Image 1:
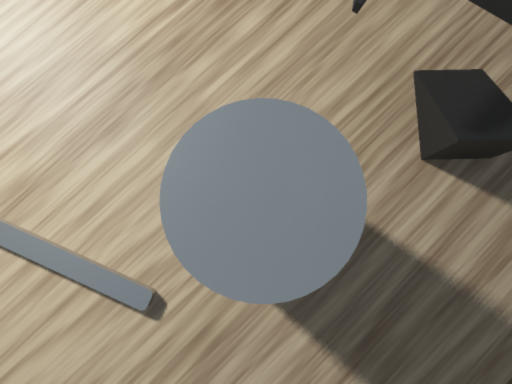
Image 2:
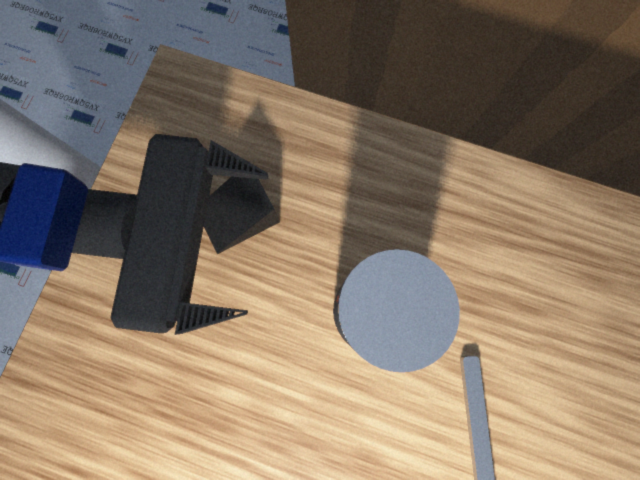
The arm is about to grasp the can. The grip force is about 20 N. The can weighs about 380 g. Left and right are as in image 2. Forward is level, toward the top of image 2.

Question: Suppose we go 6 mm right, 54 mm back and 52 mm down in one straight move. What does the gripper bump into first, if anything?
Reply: Nothing
